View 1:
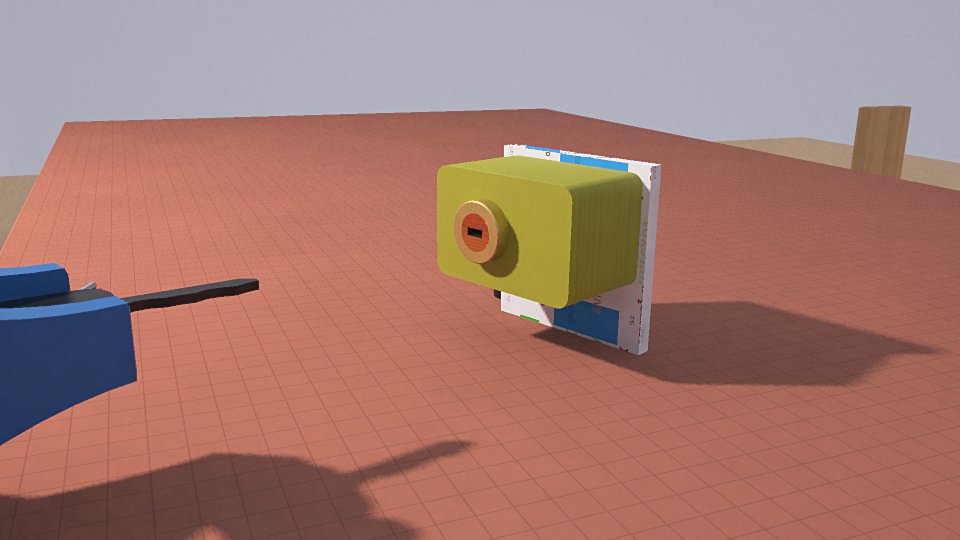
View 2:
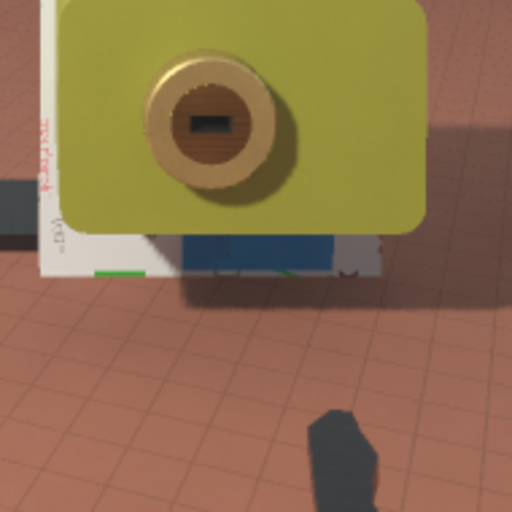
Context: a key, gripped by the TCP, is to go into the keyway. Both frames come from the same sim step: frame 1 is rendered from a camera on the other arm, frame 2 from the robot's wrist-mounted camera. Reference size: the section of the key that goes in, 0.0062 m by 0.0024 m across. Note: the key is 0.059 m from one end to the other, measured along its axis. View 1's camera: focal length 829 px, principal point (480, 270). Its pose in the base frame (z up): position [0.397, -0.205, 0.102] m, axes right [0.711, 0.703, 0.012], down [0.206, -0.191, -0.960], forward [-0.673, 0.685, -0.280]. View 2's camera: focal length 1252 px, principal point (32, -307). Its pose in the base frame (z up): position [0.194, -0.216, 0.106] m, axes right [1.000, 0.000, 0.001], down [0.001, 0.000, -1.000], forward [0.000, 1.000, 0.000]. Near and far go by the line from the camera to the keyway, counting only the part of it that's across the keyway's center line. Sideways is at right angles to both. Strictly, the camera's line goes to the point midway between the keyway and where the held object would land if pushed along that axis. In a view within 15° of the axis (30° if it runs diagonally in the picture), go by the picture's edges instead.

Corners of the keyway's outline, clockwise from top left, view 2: (189, 115), (232, 115), (232, 133), (189, 133)
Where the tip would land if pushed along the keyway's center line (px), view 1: (476, 233)
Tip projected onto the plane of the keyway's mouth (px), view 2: (215, 126)

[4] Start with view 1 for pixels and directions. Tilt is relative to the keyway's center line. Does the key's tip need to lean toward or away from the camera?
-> It needs to lean away from the camera.

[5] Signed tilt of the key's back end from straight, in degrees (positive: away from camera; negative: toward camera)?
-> +8°
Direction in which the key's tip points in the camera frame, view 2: [0.15, 0.00, 0.99]
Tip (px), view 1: (257, 283)
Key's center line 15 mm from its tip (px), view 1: (196, 294)
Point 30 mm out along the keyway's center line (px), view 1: (400, 249)
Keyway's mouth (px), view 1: (475, 232)
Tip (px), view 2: (341, 423)
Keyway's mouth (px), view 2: (211, 124)
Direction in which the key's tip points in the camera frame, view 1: [0.80, -0.15, 0.57]

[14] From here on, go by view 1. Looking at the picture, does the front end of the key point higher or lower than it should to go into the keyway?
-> lower

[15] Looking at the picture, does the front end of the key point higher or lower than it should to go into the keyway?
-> lower
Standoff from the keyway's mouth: 76.4 mm
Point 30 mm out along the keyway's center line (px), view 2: (245, 206)
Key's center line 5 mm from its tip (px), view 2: (346, 457)

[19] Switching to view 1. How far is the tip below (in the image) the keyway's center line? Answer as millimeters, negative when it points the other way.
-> +0.5

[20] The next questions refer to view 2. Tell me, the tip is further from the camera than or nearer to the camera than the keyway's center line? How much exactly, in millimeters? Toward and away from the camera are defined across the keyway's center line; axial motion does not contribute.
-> 0.5 mm further
